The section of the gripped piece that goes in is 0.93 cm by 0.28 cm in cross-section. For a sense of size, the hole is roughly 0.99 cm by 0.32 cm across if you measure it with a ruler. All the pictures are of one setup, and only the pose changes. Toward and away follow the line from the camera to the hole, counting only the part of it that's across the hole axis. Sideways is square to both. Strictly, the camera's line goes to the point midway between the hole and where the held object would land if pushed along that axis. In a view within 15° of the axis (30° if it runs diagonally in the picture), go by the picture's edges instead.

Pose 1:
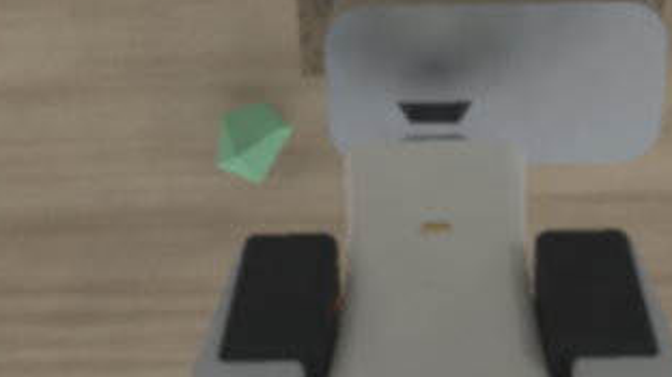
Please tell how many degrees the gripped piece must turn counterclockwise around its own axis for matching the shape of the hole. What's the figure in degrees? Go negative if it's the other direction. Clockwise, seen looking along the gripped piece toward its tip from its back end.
0

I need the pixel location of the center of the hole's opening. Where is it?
[434, 113]

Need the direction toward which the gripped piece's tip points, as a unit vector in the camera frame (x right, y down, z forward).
[0.01, -0.44, 0.90]

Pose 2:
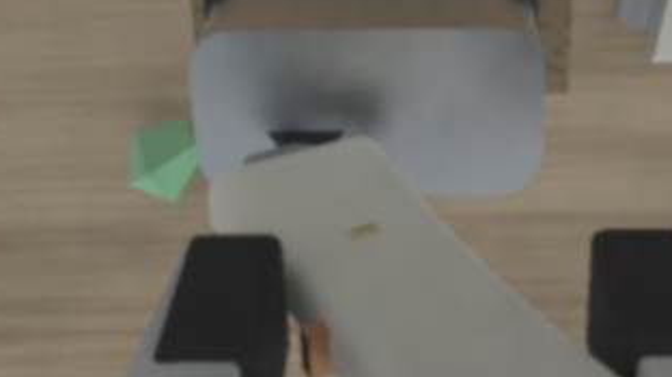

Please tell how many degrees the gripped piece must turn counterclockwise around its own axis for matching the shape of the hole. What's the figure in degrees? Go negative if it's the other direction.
0

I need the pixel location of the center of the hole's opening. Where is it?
[306, 141]

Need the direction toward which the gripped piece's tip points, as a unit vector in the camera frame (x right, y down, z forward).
[-0.46, -0.39, 0.80]

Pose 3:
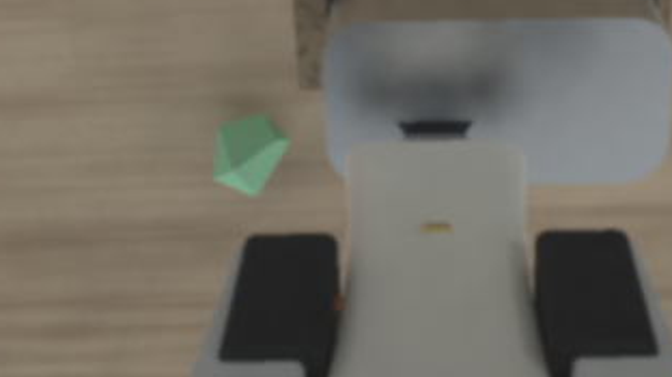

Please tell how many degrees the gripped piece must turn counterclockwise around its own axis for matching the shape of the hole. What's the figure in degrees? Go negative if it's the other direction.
0

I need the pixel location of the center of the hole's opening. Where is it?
[435, 132]

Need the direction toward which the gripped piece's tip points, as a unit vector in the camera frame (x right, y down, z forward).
[0.01, -0.44, 0.90]

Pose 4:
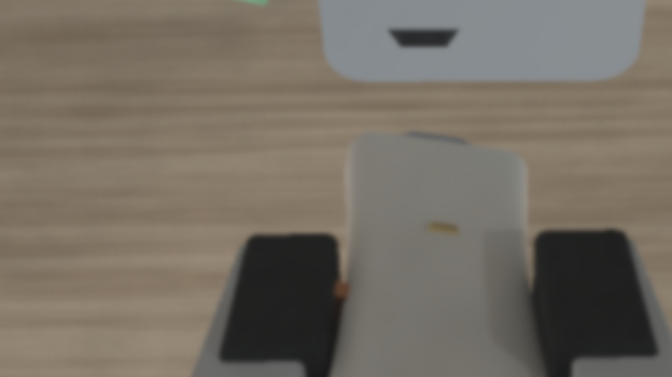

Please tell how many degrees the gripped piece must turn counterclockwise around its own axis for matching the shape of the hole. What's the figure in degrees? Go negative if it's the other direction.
10

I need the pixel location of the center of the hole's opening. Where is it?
[423, 38]

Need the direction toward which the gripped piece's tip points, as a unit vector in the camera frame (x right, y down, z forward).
[0.01, -0.44, 0.90]

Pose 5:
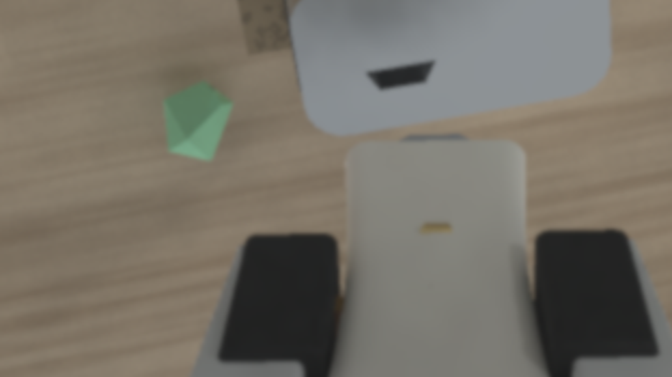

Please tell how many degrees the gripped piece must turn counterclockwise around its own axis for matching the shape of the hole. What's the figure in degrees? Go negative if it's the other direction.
5

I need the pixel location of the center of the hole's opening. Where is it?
[401, 76]

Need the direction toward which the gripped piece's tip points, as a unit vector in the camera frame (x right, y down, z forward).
[0.01, -0.44, 0.90]

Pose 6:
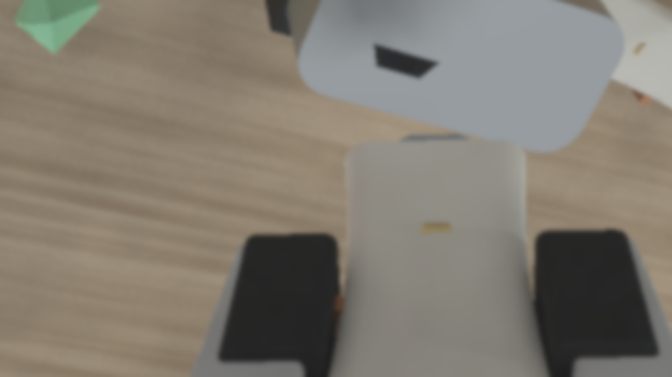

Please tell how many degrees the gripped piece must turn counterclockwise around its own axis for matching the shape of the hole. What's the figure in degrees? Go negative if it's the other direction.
-24

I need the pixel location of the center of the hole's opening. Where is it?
[402, 63]

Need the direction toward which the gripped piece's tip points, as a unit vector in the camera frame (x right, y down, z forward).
[0.01, -0.44, 0.90]

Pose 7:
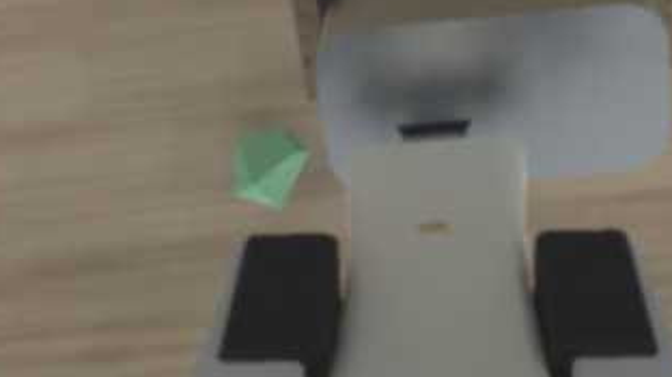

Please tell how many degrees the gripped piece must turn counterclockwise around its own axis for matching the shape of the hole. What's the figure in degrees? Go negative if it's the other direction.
0

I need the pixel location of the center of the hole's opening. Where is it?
[434, 133]

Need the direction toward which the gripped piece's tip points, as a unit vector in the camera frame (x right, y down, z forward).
[0.01, -0.44, 0.90]

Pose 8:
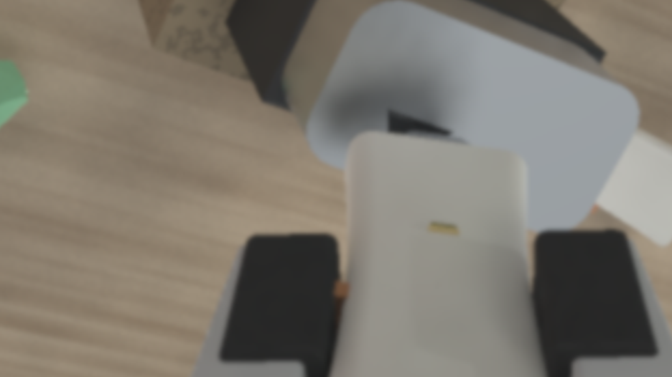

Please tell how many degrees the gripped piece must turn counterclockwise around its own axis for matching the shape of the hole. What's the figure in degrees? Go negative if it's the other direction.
-19

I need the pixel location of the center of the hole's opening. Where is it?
[415, 131]

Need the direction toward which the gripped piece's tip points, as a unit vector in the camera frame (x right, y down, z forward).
[0.01, -0.44, 0.90]
